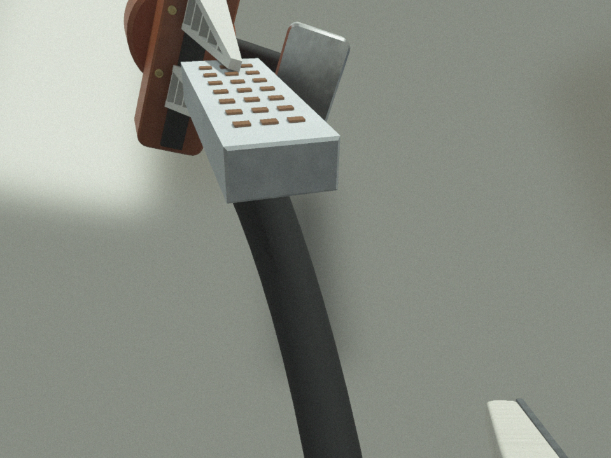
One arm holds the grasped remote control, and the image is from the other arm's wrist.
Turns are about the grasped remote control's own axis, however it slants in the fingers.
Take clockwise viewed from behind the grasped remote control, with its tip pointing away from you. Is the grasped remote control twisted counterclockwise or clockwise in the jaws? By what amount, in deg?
18° clockwise
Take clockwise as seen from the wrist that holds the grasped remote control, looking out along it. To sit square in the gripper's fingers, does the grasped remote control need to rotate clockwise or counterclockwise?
Counterclockwise
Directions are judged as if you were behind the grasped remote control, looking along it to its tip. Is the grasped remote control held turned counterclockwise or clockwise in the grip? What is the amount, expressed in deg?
18° clockwise
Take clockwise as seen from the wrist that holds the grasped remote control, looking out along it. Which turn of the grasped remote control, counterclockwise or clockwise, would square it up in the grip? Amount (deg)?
18° counterclockwise
